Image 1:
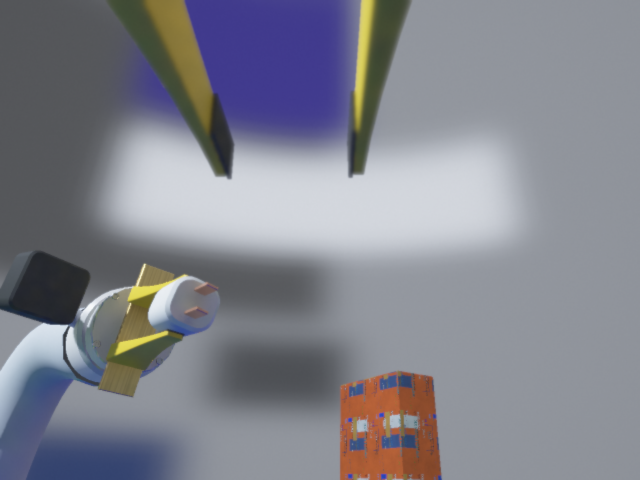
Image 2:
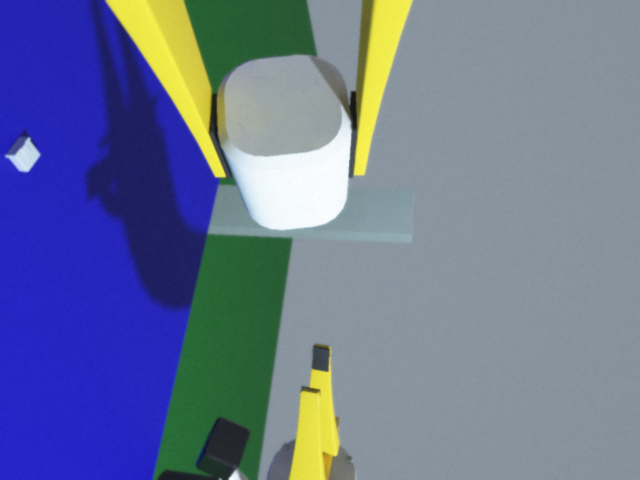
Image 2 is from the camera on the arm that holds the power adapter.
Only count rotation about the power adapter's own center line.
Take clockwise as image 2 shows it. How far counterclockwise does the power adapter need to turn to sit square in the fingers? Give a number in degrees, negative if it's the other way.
-6

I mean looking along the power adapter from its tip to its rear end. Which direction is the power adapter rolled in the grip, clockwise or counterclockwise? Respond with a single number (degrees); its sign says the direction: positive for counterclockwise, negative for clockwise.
-6

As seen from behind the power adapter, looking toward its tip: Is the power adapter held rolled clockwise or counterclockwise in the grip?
counterclockwise

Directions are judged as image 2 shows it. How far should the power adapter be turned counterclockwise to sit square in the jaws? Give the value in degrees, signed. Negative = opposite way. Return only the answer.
-6
